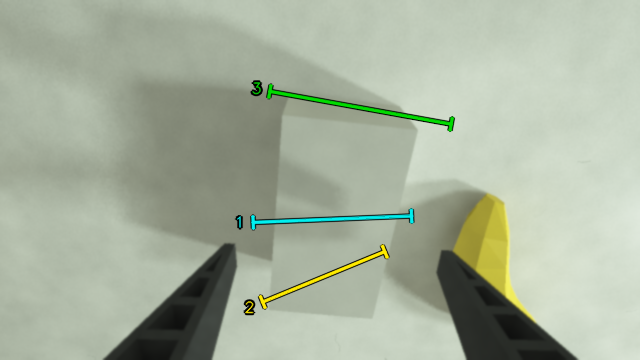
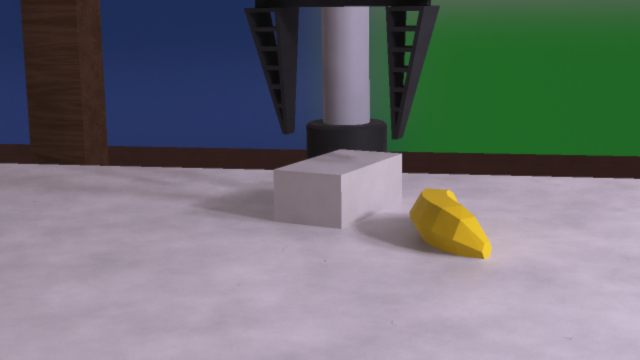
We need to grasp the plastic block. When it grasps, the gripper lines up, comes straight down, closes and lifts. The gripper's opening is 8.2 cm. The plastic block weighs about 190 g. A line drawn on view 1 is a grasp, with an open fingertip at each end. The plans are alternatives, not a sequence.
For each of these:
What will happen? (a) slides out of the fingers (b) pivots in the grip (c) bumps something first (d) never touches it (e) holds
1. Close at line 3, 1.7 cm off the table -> e
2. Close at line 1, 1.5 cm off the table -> e
